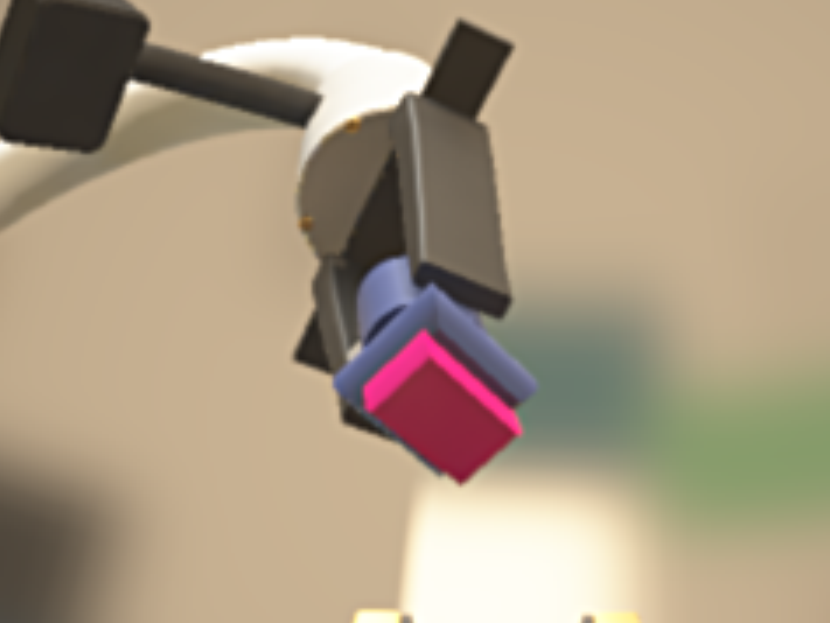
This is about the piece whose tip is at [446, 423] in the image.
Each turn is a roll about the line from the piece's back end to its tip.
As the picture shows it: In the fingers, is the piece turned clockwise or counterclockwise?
Clockwise
